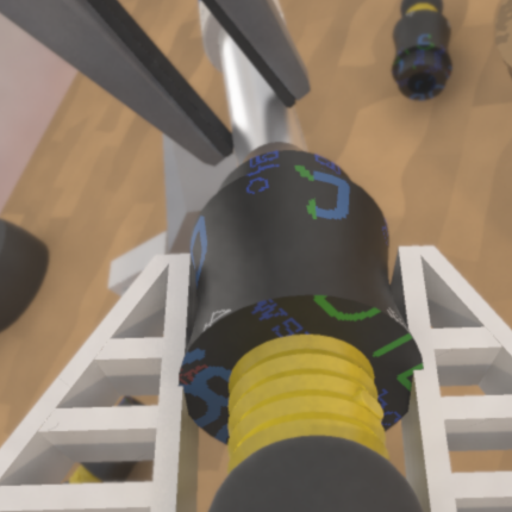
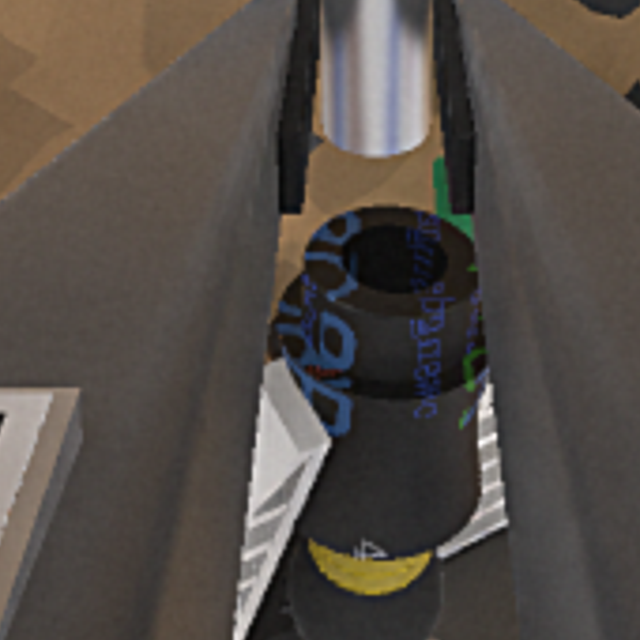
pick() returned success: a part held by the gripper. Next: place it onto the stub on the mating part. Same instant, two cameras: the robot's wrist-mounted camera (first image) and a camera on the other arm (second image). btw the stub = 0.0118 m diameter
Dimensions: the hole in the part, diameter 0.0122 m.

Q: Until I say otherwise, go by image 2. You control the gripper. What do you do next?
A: Tilt the part's tail end 4 deg right and 3 deg to the far side, pivoting on its leading end. Shift the part 2.0 mm left and 3.2 mm to the far side. Then slide it straight on.
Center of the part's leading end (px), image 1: (286, 213)
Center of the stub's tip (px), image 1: (276, 175)
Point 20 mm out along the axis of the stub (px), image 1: (293, 253)
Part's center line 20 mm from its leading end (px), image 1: (295, 313)
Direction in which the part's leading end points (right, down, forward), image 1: [-0.05, -0.67, 0.74]
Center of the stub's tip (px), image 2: (376, 123)
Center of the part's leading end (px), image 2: (394, 258)
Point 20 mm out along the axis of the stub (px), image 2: (376, 268)
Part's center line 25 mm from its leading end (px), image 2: (379, 432)
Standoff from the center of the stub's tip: 15.9 mm
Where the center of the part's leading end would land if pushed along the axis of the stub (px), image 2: (394, 141)
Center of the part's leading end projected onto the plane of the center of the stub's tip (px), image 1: (273, 154)
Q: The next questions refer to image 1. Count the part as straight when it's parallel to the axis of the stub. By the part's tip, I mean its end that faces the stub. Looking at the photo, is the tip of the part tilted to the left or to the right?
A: To the right.
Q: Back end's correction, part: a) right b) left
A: a
